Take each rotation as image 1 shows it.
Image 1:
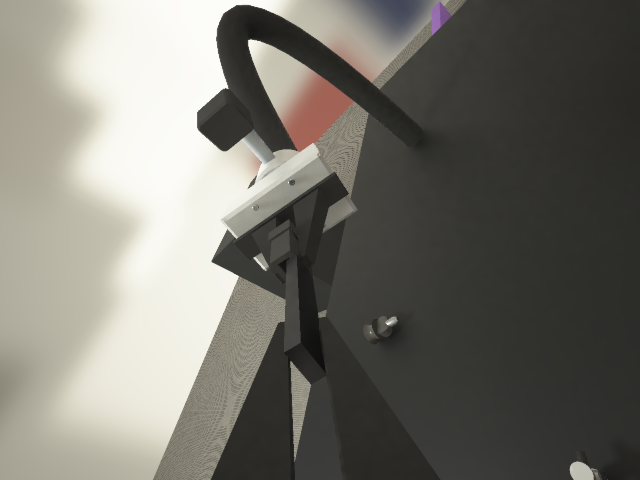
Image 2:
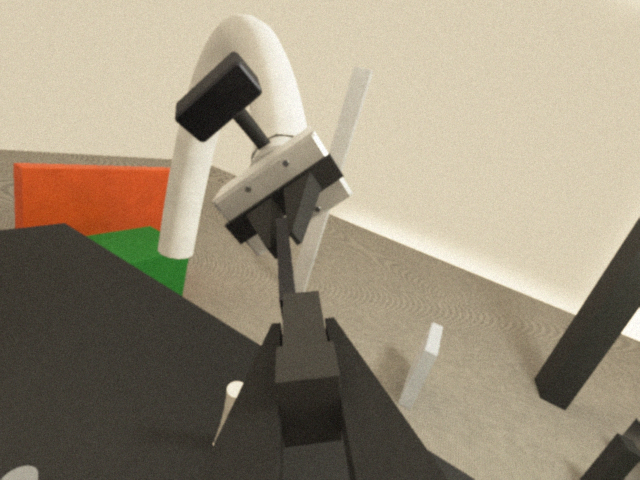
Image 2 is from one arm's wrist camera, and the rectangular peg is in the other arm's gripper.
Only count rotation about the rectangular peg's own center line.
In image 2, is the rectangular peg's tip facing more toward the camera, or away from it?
Toward

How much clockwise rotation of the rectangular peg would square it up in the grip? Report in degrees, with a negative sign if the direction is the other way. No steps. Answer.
+28.4
